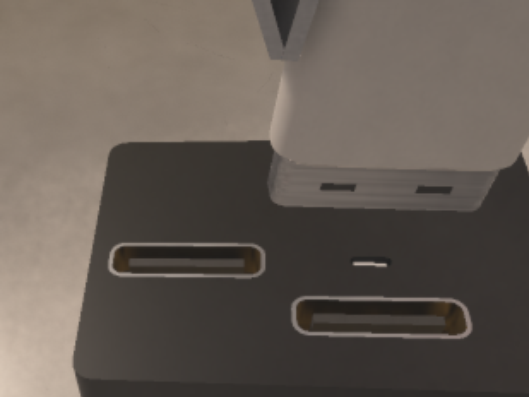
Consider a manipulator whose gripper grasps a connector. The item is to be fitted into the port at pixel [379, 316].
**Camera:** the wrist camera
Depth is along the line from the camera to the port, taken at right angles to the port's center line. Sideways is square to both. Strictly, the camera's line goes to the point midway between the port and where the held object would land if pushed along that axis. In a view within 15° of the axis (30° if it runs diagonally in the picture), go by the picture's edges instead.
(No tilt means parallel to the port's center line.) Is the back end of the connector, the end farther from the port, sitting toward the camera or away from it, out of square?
Away from it

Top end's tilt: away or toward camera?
away

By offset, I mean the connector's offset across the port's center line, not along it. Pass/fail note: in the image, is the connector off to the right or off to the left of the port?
Off to the left

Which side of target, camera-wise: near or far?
Near.

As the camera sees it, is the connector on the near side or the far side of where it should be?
the near side

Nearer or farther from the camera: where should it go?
farther

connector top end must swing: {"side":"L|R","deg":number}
{"side":"L","deg":3.8}

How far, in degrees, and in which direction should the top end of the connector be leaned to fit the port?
3.8° to the left

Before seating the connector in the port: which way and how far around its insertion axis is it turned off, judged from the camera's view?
counterclockwise 4.8°

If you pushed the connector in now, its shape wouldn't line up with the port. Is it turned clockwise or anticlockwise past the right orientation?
It's turned anticlockwise past it.
